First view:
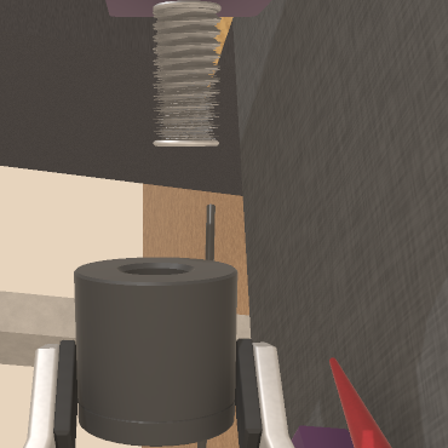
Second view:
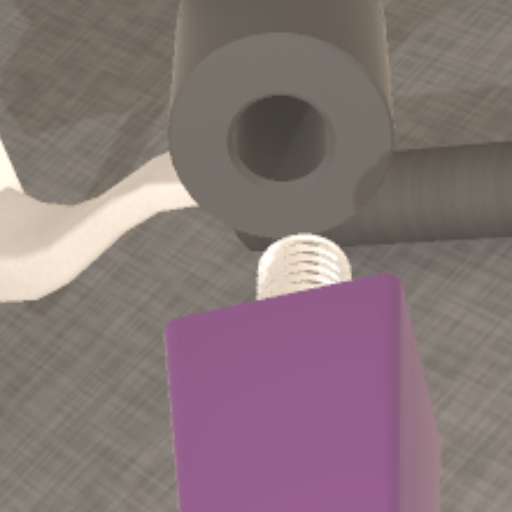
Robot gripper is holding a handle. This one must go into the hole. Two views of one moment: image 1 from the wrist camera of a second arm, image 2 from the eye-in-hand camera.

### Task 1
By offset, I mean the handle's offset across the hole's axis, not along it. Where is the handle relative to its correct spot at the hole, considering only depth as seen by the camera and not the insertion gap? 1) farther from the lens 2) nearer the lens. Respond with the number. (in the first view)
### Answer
1

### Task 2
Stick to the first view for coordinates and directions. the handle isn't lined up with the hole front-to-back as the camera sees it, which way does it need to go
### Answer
forward, toward the camera

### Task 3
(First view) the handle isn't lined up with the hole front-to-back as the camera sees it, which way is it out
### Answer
back, away from the camera

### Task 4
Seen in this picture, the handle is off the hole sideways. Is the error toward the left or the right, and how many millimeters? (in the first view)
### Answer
Toward the right, 4.5 mm

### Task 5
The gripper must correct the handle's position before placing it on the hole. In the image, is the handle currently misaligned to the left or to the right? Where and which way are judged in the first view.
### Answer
To the right

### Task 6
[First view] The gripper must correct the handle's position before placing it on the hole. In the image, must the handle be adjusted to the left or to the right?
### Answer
To the left
